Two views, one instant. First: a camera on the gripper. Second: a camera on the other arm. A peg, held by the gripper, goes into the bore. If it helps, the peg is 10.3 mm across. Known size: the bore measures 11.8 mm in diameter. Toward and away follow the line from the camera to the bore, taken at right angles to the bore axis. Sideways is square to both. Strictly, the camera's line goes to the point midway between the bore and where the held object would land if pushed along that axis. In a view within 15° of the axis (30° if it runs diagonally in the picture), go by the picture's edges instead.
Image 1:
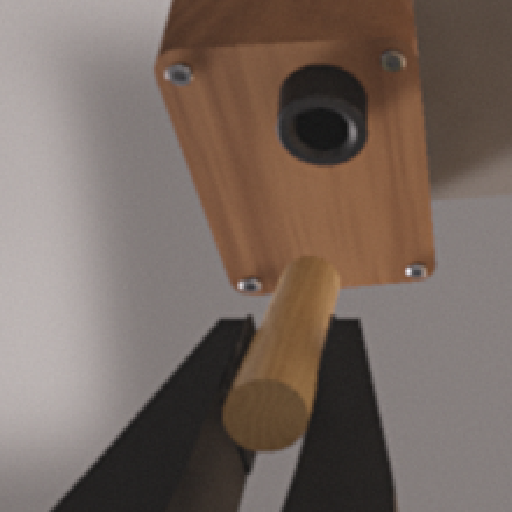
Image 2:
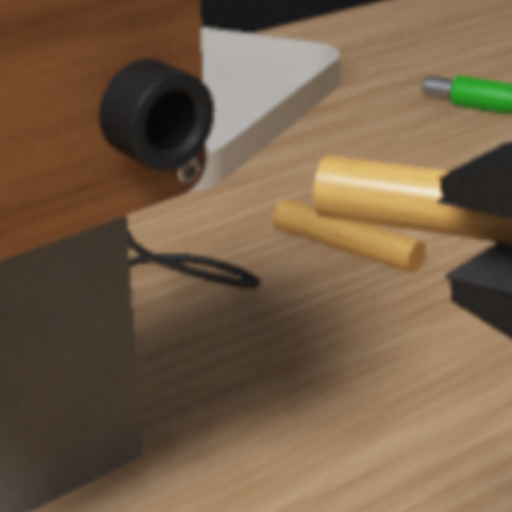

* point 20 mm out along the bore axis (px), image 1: (320, 196)
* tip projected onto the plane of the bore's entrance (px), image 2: (175, 116)
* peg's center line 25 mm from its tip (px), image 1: (293, 334)
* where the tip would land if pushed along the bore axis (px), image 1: (317, 133)
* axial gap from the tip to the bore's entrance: 43.1 mm
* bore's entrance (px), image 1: (322, 133)
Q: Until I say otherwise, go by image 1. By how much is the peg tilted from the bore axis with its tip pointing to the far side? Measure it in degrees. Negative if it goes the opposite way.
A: 29
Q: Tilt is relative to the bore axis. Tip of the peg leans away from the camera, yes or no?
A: Yes
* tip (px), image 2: (324, 186)
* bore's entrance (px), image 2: (175, 122)
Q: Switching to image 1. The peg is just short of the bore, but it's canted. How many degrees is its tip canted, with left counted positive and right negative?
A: -5°
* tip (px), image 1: (310, 282)
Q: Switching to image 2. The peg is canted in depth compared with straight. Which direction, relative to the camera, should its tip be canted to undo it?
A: Away from the camera
